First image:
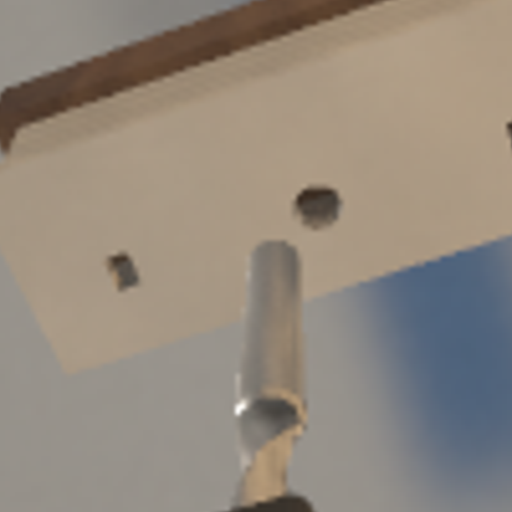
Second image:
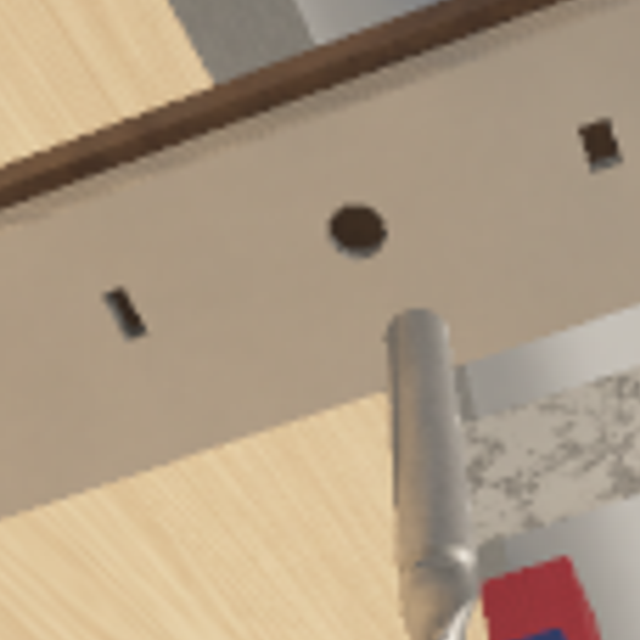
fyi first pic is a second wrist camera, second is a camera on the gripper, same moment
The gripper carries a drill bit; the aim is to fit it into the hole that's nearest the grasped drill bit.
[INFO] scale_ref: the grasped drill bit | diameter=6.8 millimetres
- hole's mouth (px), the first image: [318, 207]
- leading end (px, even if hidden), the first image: [274, 262]
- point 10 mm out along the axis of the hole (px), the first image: [322, 240]
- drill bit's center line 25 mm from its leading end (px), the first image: [272, 351]
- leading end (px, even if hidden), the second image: [417, 332]
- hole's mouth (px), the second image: [356, 232]
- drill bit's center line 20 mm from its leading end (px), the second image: [426, 441]
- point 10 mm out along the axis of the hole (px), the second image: [353, 262]
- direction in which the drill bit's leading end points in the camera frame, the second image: [-0.09, -0.60, 0.79]
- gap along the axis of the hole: 22.0 mm
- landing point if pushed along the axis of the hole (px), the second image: [415, 257]
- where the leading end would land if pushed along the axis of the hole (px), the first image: [270, 187]
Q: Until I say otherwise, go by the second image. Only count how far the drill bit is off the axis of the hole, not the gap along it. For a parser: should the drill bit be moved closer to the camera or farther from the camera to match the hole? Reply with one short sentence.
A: It should be moved closer to the camera.
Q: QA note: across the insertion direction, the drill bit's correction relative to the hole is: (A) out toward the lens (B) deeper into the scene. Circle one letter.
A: A
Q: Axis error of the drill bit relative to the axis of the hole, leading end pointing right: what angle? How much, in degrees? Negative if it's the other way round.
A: -2
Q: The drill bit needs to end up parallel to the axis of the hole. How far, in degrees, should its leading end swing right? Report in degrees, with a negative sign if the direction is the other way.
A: 2
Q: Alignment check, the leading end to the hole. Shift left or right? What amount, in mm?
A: 7.2 mm left
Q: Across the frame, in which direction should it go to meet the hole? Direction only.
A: left
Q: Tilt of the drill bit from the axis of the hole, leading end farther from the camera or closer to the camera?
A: closer
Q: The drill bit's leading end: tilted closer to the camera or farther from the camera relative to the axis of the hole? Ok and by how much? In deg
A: 6° closer
